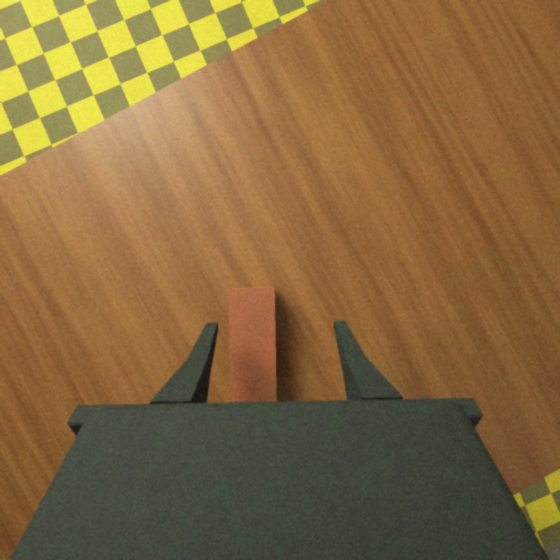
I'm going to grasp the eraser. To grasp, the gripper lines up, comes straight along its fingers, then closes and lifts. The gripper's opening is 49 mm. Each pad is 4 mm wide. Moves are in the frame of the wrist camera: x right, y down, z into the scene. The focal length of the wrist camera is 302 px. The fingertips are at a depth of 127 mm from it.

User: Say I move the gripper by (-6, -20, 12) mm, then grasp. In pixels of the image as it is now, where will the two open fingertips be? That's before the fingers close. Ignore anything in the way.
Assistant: (210, 277) and (317, 276)

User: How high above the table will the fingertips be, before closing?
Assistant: 13 mm

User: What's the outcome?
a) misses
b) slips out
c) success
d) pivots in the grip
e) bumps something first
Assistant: a

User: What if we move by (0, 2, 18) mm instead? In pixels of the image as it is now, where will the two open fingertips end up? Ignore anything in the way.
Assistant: (225, 323) and (327, 321)
